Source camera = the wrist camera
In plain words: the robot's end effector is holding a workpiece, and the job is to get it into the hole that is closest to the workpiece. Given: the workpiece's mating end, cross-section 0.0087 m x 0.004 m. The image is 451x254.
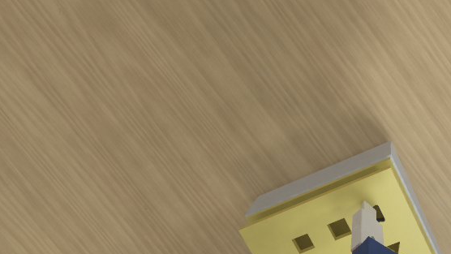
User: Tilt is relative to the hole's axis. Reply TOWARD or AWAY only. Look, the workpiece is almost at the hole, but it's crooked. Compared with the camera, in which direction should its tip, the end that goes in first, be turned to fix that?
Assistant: AWAY
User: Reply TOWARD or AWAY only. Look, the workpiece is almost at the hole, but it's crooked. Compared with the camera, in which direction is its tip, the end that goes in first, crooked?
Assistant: TOWARD
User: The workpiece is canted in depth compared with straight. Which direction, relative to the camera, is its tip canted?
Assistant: Toward the camera
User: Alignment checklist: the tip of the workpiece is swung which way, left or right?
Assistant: left
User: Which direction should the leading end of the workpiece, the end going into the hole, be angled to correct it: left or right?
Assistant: right
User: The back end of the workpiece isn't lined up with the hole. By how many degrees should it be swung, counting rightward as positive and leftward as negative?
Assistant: -2.5°
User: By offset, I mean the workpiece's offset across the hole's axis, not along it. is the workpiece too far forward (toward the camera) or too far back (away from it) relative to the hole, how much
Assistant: too far forward, 4 mm
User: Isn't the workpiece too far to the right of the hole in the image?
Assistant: No
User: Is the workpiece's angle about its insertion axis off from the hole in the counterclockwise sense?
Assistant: Yes.
